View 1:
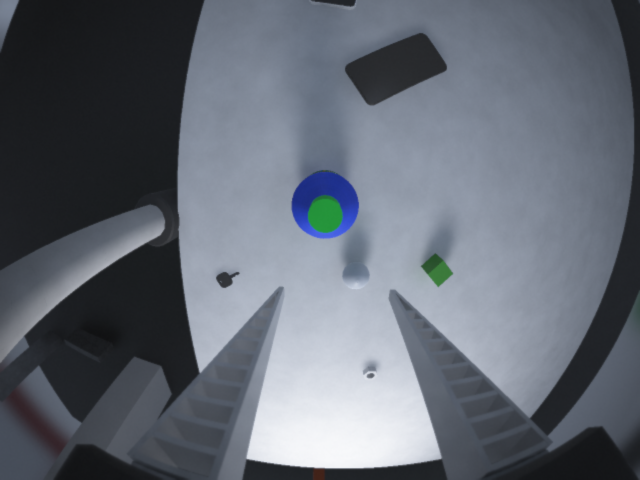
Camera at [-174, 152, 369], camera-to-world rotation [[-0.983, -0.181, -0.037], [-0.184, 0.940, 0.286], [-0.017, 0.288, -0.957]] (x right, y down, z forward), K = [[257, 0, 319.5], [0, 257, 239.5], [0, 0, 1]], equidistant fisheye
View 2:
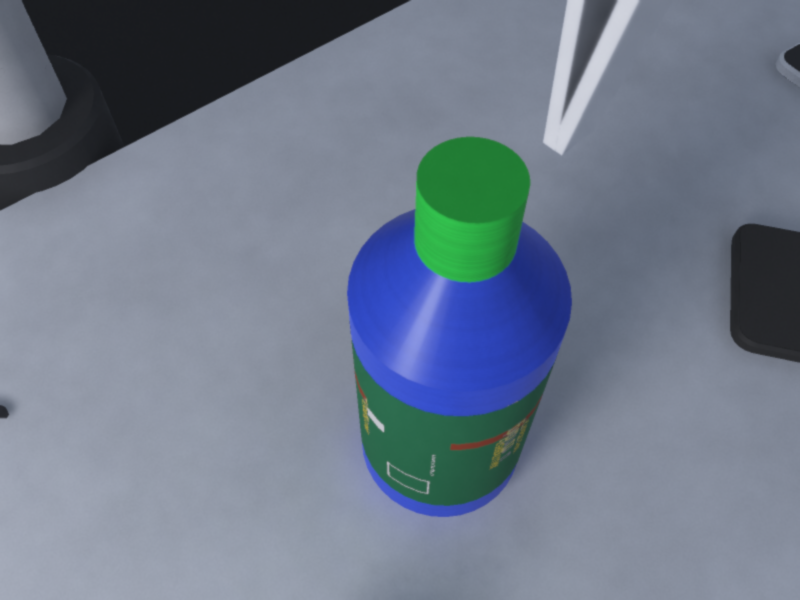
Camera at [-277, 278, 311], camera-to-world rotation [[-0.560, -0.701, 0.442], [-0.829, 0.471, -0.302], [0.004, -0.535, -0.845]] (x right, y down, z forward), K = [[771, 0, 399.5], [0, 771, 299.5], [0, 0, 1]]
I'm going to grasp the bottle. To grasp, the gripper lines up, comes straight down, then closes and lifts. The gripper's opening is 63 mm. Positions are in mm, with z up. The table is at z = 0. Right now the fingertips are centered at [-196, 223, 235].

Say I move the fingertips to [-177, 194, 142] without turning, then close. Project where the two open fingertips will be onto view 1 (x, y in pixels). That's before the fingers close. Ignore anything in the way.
[283, 211] and [353, 213]

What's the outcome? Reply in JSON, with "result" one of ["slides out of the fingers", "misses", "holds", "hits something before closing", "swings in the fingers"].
{"result": "holds"}
